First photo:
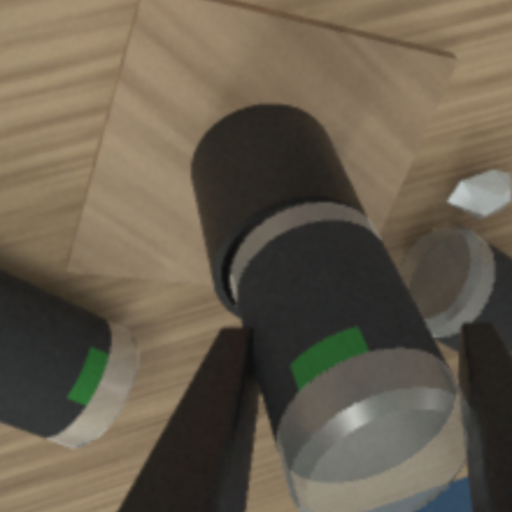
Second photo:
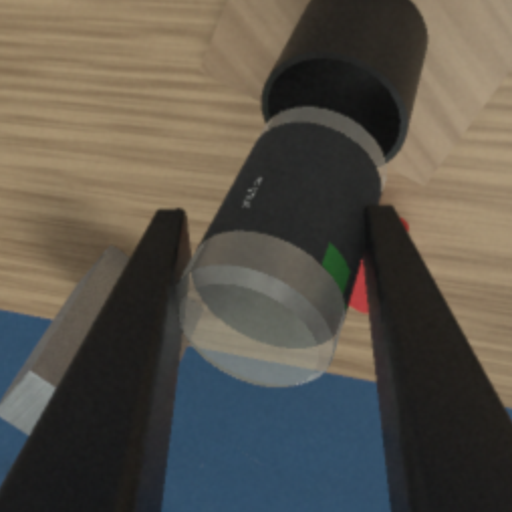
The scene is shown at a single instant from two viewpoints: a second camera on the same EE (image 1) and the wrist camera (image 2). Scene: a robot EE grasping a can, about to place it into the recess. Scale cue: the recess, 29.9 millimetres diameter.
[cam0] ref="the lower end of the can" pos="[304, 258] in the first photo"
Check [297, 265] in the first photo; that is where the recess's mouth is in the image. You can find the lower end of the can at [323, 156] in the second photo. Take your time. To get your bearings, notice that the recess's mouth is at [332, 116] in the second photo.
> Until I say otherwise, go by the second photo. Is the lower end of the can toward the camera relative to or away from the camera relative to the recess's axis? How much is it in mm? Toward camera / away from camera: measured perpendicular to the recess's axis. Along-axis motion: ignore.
Away, 6.5 mm

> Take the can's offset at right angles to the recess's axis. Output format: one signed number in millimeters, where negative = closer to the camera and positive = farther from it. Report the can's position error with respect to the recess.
6.5

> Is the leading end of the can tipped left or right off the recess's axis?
Right

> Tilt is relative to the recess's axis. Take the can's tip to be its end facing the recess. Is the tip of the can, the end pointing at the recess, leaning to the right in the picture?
Yes
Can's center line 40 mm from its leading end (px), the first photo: [373, 430]
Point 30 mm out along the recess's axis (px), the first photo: [336, 381]
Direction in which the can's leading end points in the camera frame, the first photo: [-0.32, -0.50, 0.80]
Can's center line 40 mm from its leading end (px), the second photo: [261, 302]
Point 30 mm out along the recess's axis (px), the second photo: [295, 211]
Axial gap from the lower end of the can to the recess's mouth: 6.0 mm
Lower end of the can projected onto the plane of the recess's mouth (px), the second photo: [329, 138]
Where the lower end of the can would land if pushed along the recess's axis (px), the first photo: [297, 238]
